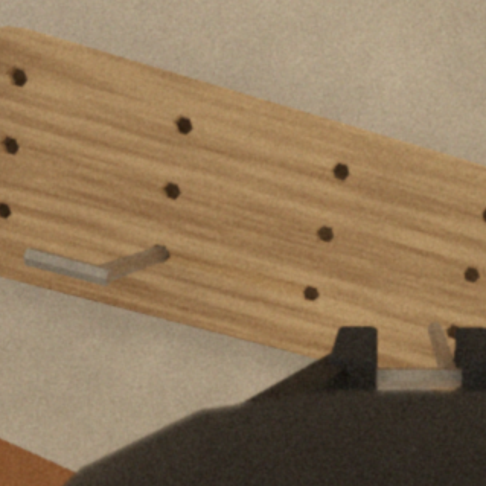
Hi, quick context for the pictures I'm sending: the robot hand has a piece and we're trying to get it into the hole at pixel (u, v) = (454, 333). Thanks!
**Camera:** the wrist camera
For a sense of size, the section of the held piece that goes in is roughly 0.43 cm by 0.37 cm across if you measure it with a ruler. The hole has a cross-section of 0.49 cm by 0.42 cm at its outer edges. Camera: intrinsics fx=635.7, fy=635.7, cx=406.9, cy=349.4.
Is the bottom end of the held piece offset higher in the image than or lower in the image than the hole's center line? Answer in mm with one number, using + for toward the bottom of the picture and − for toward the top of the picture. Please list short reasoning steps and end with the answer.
Leading end at [434, 328], hole at [454, 333]
Gap along the axis ≈ 9.7 mm
Pushed straight in, it lands at [432, 320]
Its miss has a component of 12.4 px toward the top of the picture
Scale that way ≈ 3.32 px/mm
Offset = 12.4 / 3.32 = 3.7 mm
Final answer: -3.7
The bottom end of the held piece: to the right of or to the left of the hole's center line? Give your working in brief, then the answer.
Leading end at [434, 328], hole at [454, 333]
Gap along the axis ≈ 9.7 mm
Pushed straight in, it lands at [432, 320]
Its miss has a component of 22.0 px to the left
Scale that way ≈ 3.4 px/mm
Offset = 22.0 / 3.4 = 6.5 mm
Final answer: Left
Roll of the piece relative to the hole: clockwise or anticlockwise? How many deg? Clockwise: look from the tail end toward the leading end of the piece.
15 deg anticlockwise
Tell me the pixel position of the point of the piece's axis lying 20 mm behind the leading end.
[440, 347]
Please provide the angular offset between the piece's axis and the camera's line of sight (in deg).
14
